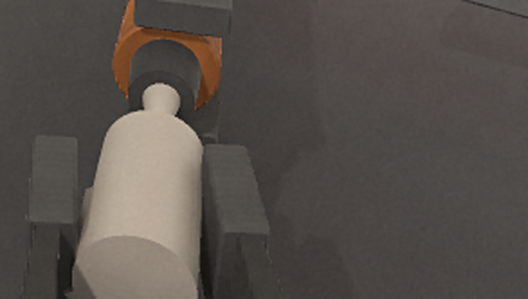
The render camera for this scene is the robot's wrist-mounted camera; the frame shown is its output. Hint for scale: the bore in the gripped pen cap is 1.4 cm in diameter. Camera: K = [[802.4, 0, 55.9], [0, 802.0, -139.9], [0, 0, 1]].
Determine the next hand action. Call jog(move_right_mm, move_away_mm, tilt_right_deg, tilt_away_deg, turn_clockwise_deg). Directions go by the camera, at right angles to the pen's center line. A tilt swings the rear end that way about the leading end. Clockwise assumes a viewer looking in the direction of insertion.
jog(0.0, 0.1, 0, 0, 0)

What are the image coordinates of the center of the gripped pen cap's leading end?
[153, 153]

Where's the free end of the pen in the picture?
[158, 122]

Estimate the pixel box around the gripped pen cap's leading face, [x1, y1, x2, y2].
[103, 109, 204, 195]

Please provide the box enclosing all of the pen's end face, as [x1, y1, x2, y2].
[146, 112, 169, 132]

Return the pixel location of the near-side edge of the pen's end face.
[159, 112]

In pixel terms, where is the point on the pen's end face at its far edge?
[156, 132]

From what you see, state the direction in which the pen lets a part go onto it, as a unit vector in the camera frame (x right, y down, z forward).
[0.21, -0.29, 0.94]

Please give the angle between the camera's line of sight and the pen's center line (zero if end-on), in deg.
35 degrees

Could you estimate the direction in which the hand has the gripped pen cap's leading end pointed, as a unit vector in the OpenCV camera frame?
[0.21, -0.28, 0.94]

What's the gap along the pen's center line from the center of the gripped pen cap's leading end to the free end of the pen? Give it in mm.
8.7 mm
